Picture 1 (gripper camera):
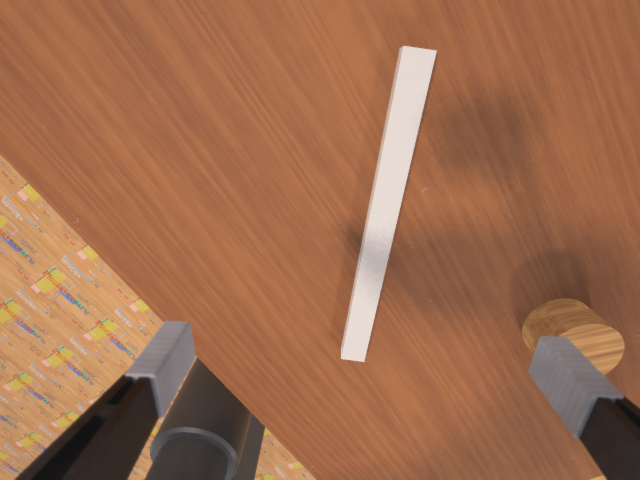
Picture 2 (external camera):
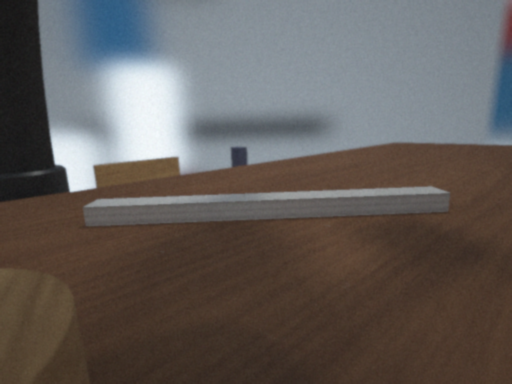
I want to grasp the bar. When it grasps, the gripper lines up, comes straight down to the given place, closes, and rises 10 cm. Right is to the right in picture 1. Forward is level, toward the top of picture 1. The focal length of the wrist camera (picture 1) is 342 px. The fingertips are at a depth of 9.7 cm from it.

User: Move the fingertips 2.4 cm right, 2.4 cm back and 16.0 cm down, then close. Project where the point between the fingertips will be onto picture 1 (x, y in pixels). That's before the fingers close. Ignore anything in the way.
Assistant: (376, 228)

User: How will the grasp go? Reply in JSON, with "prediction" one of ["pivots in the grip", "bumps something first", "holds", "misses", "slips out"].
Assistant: {"prediction": "holds"}

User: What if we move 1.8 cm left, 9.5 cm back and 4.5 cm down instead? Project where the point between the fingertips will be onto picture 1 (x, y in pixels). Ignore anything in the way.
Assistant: (311, 435)

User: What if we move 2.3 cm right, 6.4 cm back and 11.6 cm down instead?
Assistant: (378, 307)

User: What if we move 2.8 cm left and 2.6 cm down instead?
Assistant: (276, 295)

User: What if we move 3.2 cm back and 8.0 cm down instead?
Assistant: (347, 294)

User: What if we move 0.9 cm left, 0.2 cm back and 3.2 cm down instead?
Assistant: (329, 292)

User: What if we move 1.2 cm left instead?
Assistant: (318, 346)

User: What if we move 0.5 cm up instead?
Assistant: (362, 360)

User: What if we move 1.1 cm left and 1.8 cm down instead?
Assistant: (323, 309)
